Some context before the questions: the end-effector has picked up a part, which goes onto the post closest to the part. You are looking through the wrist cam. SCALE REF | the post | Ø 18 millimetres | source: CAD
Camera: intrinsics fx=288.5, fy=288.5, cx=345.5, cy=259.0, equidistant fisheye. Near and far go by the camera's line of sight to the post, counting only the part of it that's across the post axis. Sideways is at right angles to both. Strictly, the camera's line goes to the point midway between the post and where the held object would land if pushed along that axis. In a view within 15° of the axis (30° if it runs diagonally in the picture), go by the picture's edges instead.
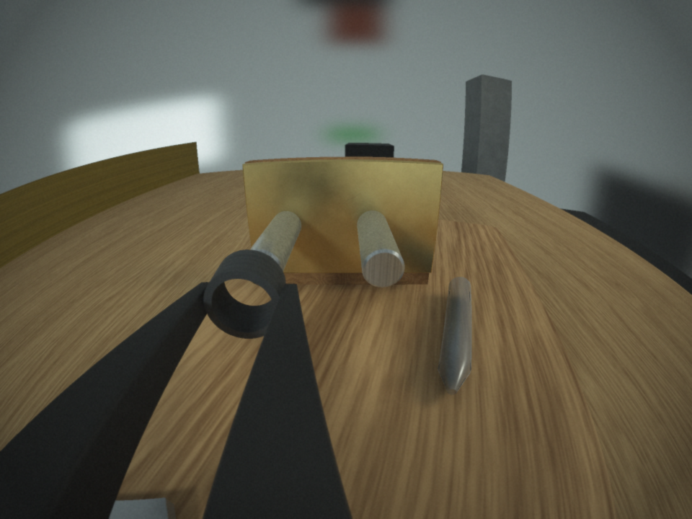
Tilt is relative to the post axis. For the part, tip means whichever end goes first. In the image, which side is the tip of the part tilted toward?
Left
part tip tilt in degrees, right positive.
-5
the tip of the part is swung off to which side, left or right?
left
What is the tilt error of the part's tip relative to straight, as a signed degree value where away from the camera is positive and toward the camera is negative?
+4°
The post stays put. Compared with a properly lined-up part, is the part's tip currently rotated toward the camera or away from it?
The tip is rotated 4° away from the camera.
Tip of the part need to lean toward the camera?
Yes
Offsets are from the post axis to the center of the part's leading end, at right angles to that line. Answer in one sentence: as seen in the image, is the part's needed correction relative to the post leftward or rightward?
Its needed correction is rightward.
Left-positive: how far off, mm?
1.2 mm
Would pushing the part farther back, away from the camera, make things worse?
Yes
